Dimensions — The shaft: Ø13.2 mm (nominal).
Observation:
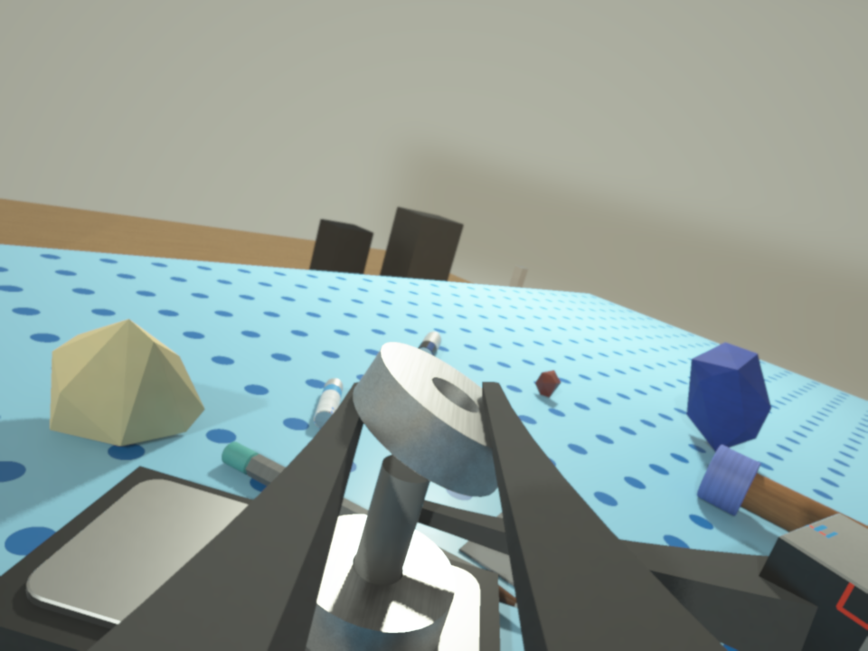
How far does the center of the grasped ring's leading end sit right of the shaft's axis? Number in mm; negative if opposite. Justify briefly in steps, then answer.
Leading end at x=426, y=435, shaft at x=407, y=468
Gap along the axis ≈ 9.0 mm
Pushed straight on, it lands at x=416, y=466
Its miss has a component of 8.6 px right
Scale that way ≈ 3.94 px/mm
Offset = 8.6 / 3.94 = 2.2 mm
Final answer: +2.2

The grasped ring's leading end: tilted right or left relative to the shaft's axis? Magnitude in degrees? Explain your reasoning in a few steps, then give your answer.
Leading end at x=426, y=435
10 mm back along its center line: x=448, y=404
If it were straight, that would be at x=437, y=399
The difference has a component of 12.2 px right
At about 4.04 px/mm, that's 12.2 / 4.04 = 3.0 mm
Its back end leans asin(3.0 / 10) = 17° that way, so its leading end points left
Final answer: left, 17°

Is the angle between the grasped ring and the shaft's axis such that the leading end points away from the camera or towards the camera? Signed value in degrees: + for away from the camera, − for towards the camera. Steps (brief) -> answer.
Leading end at x=426, y=435
10 mm back along its center line: x=448, y=404
If it were straight, that would be at x=437, y=399
The difference has a component of 0.7 px away from the camera
At about 1.5 px/mm, that's 0.7 / 1.5 = 0.5 mm
Its back end leans asin(0.5 / 10) = 3° that way, so its leading end points towards the camera
Final answer: -3

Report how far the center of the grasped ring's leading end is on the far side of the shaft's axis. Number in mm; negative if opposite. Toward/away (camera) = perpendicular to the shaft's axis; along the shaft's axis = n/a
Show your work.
Leading end at x=426, y=435, shaft at x=407, y=468
Gap along the axis ≈ 9.0 mm
Pushed straight on, it lands at x=416, y=466
Its miss has a component of 4.0 px away from the camera
Scale that way ≈ 1.94 px/mm
Offset = 4.0 / 1.94 = 2.1 mm
Final answer: +2.1
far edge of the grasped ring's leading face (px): x=433, y=407
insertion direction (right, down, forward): [-0.27, 0.93, 0.25]
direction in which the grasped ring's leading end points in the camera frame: [-0.55, 0.81, 0.20]
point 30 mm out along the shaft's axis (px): x=440, y=359
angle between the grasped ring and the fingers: 92°
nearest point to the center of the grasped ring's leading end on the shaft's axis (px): x=416, y=436
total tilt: 18°
